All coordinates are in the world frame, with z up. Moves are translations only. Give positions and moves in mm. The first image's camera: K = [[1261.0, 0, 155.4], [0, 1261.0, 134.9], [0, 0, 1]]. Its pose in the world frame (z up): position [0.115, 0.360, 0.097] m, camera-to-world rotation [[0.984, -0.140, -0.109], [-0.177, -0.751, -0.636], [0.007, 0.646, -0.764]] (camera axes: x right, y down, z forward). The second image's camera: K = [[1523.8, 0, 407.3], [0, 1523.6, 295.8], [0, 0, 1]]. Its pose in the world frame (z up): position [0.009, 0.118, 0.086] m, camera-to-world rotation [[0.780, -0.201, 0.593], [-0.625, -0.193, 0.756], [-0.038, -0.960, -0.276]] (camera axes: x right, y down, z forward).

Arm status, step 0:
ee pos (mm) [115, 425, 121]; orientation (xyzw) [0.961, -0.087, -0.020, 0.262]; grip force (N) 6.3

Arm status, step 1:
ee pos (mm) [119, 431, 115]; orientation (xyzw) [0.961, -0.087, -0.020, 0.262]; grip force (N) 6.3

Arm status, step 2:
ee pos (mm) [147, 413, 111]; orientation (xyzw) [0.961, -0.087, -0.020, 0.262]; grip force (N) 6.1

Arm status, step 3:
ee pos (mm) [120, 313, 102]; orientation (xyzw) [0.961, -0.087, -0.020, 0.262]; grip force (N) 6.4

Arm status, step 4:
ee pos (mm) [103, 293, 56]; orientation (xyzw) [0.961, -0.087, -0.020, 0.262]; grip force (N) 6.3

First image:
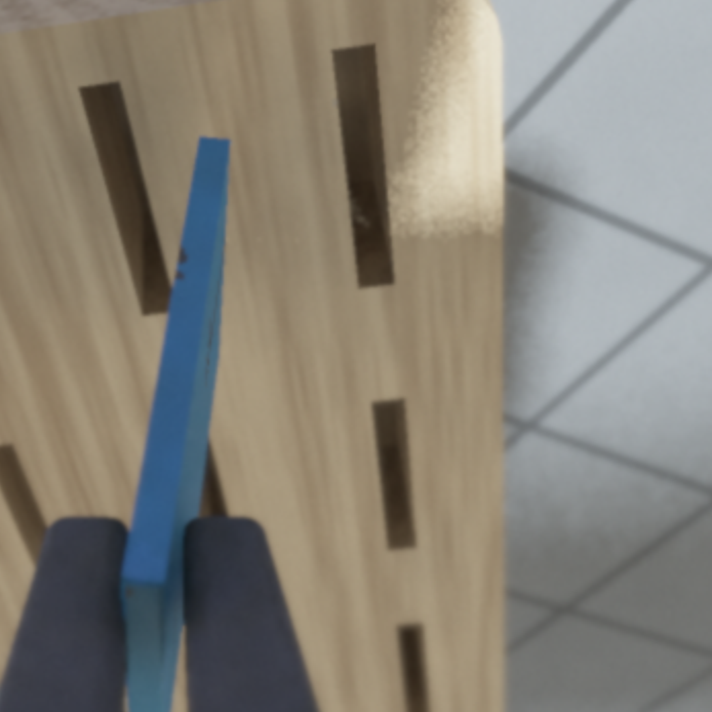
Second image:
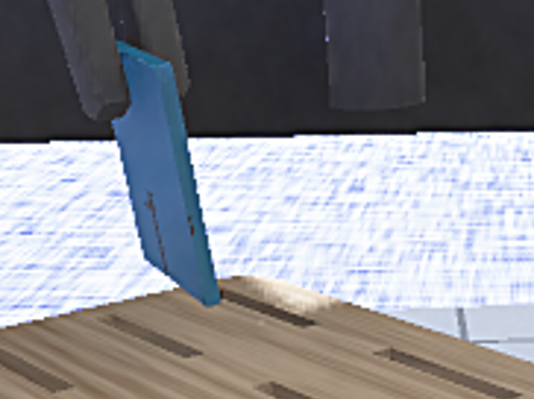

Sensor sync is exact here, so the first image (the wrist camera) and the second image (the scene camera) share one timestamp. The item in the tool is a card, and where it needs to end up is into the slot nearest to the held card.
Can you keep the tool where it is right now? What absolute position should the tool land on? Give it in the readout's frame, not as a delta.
[103, 293, 56]

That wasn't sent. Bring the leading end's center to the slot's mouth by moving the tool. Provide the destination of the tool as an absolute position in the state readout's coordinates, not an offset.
[97, 293, 50]

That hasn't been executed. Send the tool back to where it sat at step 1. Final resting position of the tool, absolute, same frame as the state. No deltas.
[119, 431, 115]
